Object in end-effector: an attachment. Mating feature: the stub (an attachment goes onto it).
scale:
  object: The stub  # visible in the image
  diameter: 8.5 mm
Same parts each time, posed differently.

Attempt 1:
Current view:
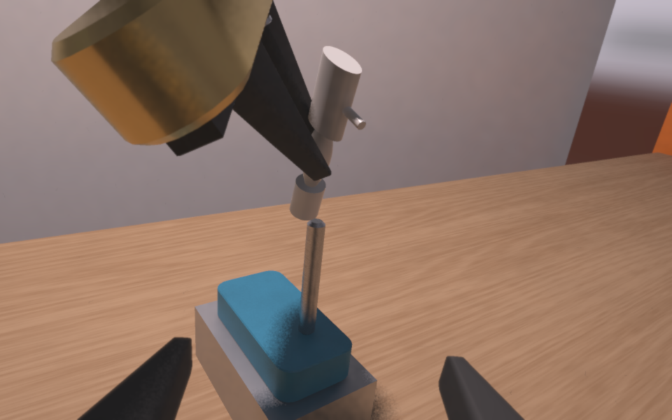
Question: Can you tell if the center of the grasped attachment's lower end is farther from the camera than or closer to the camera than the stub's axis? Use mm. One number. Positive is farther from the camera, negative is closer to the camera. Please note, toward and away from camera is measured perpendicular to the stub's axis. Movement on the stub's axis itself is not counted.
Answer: 0
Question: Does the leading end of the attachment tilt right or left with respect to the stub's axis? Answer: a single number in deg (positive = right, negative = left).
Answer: -7.3
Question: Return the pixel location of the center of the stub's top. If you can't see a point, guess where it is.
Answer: [316, 220]
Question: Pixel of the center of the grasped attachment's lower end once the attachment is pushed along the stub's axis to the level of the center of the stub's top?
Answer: [303, 220]
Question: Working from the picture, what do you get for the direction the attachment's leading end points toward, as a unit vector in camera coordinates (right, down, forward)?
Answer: [-0.23, 0.72, 0.66]

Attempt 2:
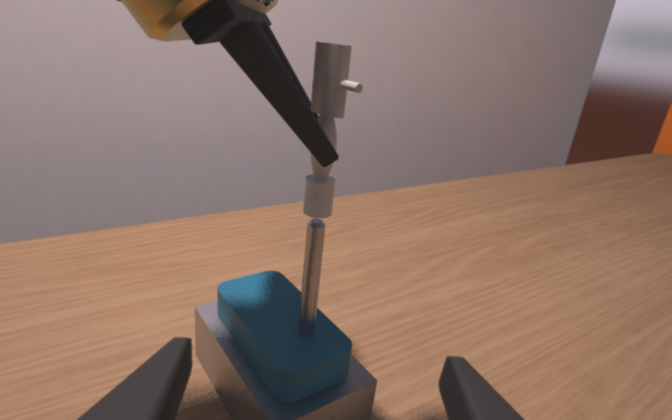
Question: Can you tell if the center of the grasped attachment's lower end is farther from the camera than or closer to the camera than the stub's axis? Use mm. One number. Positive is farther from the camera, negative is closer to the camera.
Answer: 0
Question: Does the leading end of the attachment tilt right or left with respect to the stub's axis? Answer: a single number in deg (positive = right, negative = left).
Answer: 0.0
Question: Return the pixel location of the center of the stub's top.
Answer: [316, 220]
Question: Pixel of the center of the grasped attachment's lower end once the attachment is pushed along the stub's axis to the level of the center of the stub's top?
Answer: [316, 220]
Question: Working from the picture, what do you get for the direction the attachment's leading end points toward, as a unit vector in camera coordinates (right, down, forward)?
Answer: [-0.10, 0.92, 0.37]

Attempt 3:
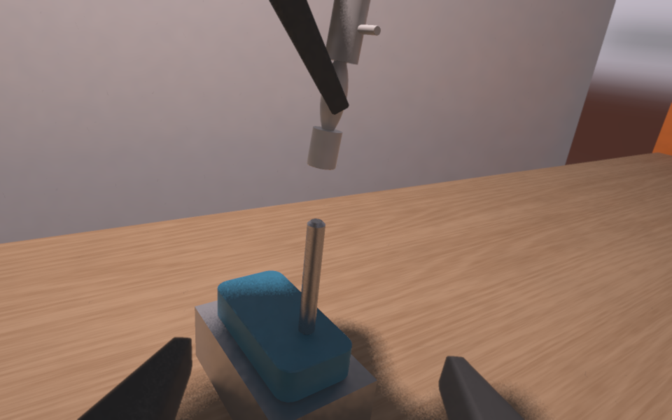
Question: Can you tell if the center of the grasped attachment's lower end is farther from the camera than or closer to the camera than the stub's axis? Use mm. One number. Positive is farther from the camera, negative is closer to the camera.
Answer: 5
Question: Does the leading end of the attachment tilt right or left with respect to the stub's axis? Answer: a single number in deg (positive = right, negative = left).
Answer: -5.1
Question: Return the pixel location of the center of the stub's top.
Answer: [316, 220]
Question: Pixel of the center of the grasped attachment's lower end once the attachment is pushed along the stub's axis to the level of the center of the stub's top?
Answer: [316, 216]
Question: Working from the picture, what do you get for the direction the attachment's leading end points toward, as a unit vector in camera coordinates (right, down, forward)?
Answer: [-0.19, 0.94, 0.30]

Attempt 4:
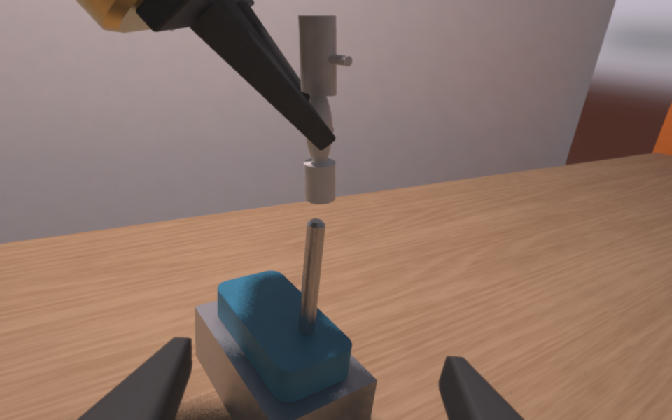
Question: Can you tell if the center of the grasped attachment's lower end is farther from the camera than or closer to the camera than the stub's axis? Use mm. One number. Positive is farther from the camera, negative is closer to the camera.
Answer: -7
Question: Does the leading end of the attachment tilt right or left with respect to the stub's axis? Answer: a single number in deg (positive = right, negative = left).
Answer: 6.1
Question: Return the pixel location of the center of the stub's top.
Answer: [316, 220]
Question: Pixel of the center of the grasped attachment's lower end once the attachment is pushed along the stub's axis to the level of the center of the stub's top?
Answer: [317, 226]
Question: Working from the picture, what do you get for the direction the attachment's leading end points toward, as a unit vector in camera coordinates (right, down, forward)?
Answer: [0.00, 0.91, 0.42]

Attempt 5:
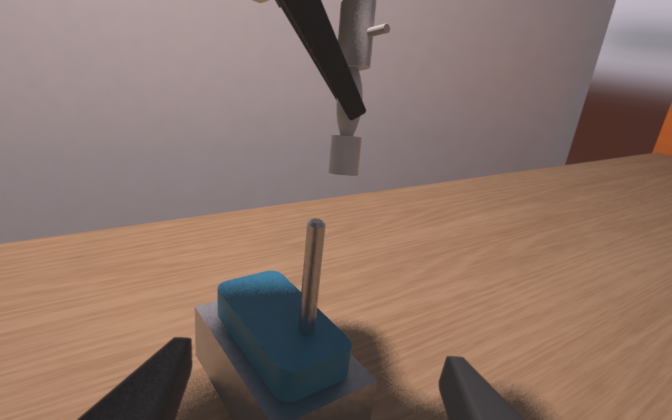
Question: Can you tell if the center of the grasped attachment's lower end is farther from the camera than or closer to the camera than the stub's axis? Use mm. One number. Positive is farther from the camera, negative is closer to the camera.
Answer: 0
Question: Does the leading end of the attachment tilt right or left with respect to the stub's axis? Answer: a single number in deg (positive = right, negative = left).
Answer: 1.2
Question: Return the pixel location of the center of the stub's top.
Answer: [316, 220]
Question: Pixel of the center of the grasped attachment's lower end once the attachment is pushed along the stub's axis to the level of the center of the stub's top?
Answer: [337, 223]
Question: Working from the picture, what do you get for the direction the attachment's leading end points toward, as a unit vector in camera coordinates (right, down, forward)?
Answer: [-0.08, 0.99, 0.13]

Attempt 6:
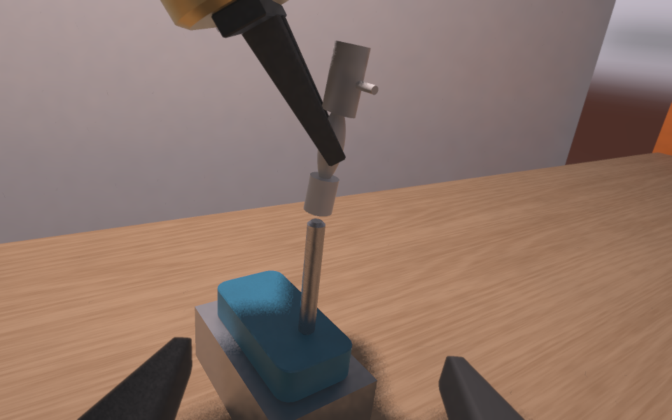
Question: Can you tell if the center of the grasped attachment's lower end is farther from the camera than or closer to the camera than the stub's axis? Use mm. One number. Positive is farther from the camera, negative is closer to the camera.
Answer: 0
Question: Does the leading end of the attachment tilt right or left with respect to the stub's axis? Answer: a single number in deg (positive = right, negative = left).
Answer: -6.0
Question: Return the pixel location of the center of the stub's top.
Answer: [316, 220]
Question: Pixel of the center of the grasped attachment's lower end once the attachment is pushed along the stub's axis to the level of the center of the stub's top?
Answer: [316, 220]
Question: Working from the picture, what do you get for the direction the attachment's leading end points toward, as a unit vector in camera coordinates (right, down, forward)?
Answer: [-0.21, 0.92, 0.34]

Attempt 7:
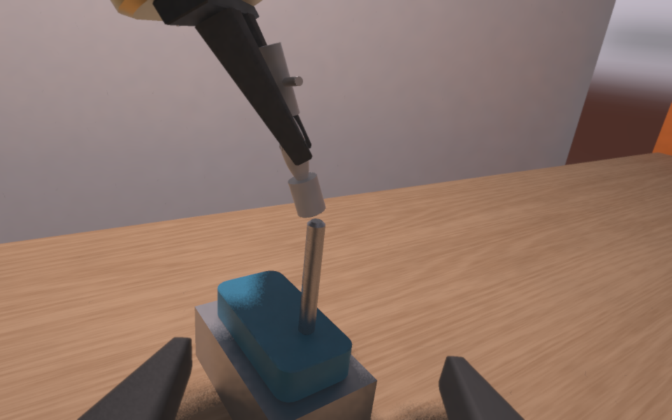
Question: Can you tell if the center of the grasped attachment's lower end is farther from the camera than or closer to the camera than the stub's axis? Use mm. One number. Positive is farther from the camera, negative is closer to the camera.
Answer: 0
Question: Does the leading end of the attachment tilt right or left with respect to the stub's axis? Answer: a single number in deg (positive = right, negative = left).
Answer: 19.4
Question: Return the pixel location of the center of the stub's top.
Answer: [316, 220]
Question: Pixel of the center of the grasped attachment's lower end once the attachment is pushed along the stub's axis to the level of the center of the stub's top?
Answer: [311, 220]
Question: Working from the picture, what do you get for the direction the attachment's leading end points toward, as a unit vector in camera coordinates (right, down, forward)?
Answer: [0.23, 0.89, 0.39]
